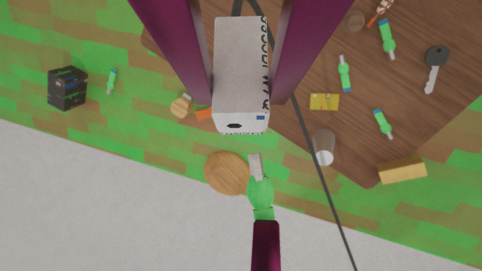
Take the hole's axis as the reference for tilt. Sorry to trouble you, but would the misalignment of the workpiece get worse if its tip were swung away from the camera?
No

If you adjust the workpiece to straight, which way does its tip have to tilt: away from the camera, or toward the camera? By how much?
Away from the camera, 15 degrees

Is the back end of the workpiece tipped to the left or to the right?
right

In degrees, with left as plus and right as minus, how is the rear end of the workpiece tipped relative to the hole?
-8°

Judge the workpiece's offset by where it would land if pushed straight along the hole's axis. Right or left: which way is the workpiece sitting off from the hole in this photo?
right

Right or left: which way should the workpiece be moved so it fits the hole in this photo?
left

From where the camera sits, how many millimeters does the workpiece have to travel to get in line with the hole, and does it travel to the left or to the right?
8.1 mm, to the left

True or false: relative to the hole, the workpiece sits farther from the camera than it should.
True

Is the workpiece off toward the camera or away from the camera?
away from the camera

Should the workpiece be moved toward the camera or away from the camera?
toward the camera
